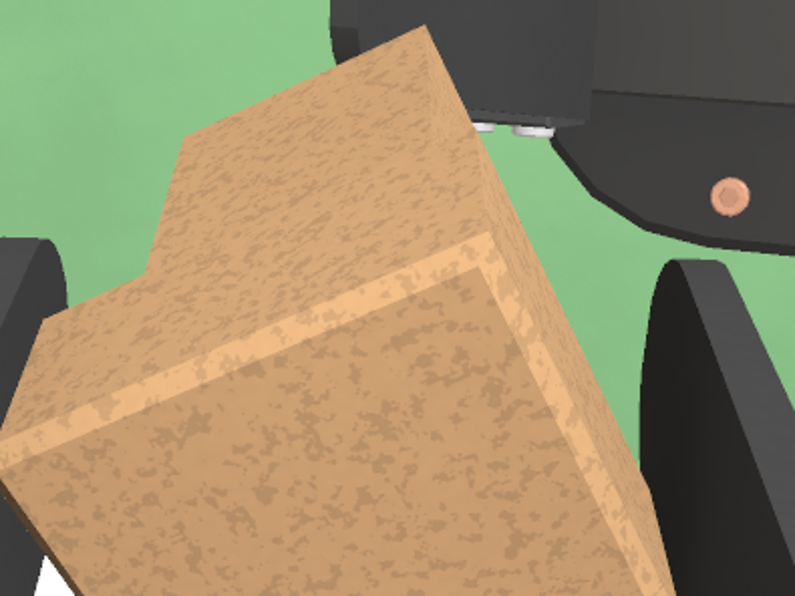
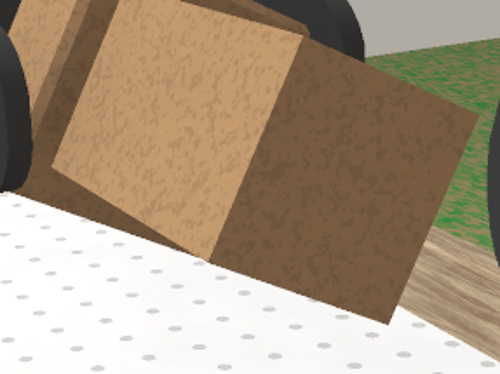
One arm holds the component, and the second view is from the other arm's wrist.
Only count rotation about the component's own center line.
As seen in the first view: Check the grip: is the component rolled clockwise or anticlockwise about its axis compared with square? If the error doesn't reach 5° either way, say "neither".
anticlockwise
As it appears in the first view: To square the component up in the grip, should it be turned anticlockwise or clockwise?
clockwise
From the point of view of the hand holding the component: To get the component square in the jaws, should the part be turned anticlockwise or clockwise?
clockwise
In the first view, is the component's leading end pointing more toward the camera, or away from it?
away
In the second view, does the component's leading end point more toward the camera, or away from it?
toward
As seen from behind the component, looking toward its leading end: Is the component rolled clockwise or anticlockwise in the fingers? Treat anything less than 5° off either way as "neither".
anticlockwise
